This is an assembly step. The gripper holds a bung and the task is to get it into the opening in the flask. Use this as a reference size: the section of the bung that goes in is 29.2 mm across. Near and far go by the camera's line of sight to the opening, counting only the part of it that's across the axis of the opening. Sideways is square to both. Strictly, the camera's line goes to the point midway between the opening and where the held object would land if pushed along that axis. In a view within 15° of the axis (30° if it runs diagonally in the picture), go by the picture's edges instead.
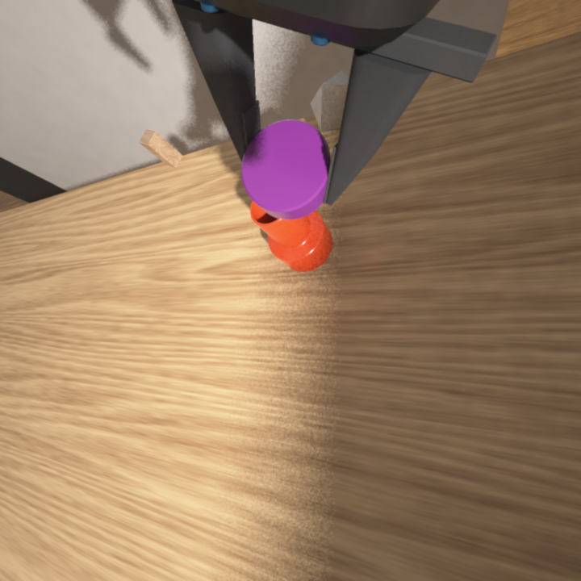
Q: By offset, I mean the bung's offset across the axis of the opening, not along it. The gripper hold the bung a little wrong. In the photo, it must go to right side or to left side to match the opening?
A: Left side
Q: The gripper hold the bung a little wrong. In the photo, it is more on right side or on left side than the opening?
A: Right side
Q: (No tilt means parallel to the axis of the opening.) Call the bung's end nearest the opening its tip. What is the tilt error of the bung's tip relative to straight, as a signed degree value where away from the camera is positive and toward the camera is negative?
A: +17.9°
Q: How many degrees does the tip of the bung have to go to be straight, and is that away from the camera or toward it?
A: 17.9°, toward the camera
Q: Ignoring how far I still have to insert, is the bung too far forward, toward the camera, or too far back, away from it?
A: It's too far forward.
